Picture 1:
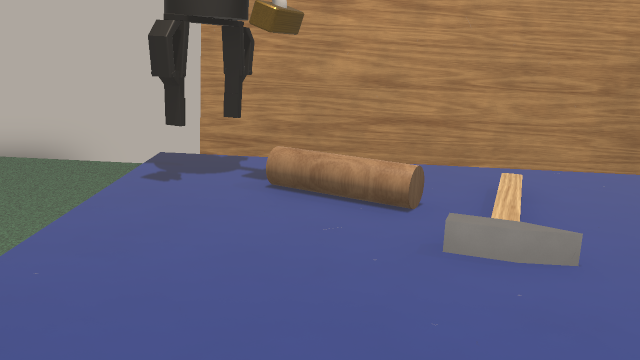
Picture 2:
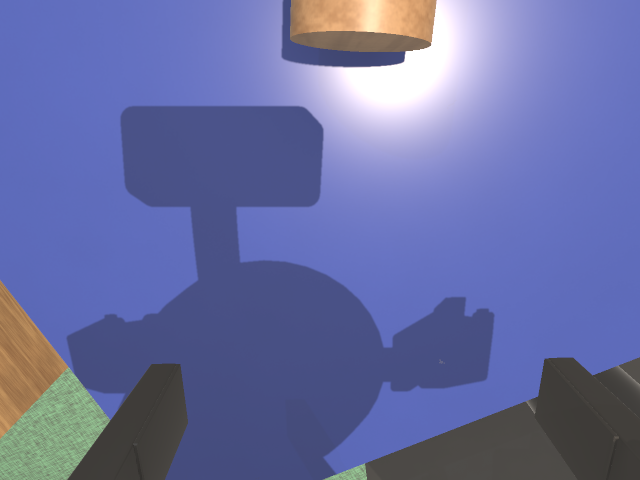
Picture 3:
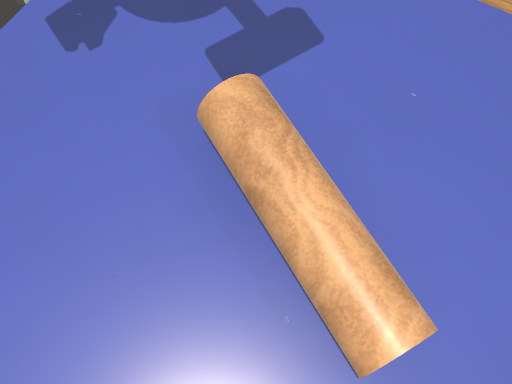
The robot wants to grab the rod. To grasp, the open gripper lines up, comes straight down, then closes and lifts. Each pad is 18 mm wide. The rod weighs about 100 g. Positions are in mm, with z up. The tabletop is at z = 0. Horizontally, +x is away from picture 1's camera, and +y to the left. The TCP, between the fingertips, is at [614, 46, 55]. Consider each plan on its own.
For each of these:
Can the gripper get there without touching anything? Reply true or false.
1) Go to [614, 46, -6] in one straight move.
false
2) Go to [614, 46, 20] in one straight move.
true
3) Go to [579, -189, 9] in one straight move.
false
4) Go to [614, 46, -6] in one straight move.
false
